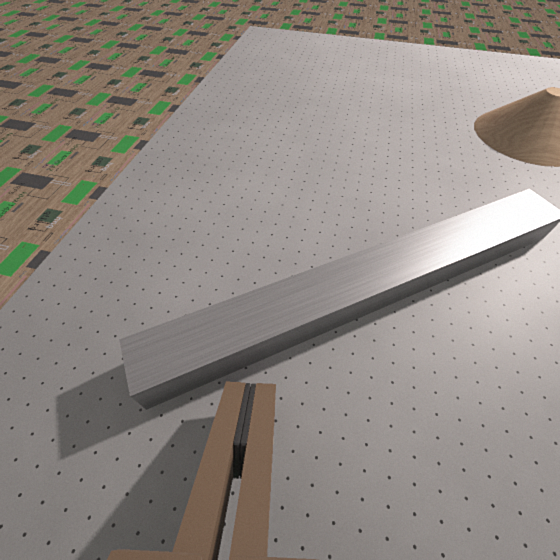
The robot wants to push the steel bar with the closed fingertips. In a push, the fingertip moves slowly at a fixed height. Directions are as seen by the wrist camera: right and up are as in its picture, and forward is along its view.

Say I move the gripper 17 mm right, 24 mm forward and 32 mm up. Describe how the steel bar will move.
It slides, and turns clockwise by about 10° (seen from above).

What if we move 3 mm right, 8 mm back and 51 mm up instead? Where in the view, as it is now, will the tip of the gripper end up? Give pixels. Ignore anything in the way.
(257, 259)

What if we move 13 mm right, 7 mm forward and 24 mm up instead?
(286, 330)
